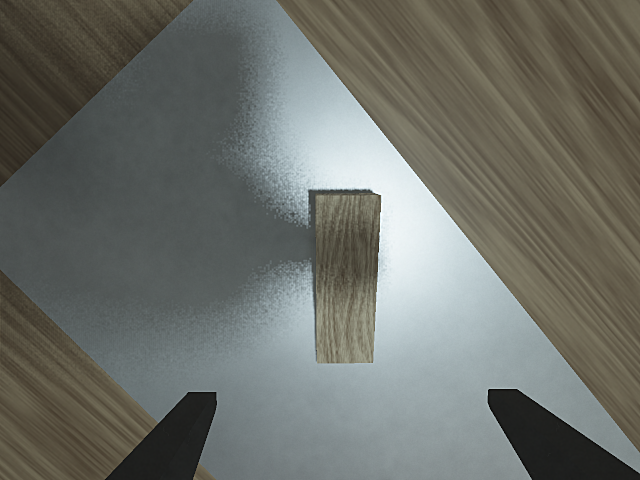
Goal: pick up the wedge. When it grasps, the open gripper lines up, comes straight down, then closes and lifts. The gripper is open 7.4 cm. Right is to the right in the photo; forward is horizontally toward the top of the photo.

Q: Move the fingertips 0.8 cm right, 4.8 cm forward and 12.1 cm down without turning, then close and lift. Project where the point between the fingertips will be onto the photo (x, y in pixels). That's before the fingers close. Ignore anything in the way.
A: [347, 194]

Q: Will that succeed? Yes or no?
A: Yes

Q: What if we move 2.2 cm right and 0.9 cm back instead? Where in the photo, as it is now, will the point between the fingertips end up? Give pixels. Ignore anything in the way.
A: [433, 425]

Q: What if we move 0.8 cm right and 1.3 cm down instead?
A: [376, 372]
